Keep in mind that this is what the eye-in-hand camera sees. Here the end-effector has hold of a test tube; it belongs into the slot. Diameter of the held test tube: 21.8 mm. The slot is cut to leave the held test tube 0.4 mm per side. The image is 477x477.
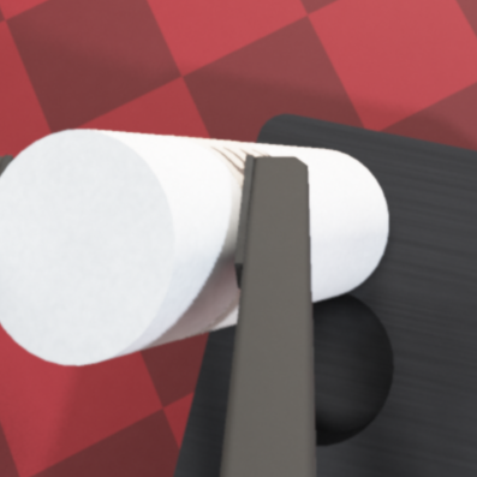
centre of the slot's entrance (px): (317, 365)
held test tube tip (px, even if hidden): (322, 222)
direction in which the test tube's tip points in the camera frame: [0.33, 0.13, 0.93]
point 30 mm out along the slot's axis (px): (291, 368)
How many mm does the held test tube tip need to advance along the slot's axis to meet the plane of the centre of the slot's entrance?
Hard to tell when looking along the axis: about 0 to 12 mm. A side view would settle it.
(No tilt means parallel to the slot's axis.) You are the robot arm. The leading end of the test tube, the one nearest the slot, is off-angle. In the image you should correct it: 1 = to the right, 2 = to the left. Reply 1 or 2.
2
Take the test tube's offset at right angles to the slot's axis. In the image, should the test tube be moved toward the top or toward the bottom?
Bottom
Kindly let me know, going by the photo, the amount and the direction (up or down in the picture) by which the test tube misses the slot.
Up, 20.6 mm
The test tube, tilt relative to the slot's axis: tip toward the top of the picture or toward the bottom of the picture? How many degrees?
8° up
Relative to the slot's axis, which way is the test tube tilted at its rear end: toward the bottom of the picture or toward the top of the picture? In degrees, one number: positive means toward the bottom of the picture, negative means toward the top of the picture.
8
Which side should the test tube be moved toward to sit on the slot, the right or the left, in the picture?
left
